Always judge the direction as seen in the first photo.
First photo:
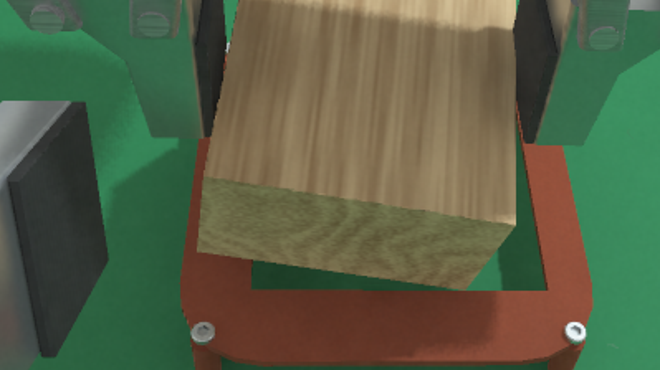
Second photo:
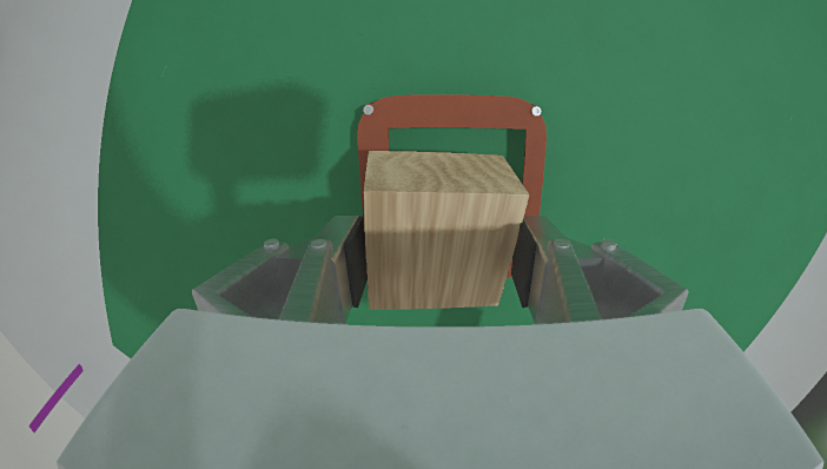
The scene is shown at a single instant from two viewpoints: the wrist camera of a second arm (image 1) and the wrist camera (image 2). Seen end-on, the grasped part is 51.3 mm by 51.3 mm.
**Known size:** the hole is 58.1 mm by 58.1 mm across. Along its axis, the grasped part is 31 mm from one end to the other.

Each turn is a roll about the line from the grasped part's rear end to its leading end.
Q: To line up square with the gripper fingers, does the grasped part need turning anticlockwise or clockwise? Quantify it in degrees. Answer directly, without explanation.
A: anticlockwise, 5°
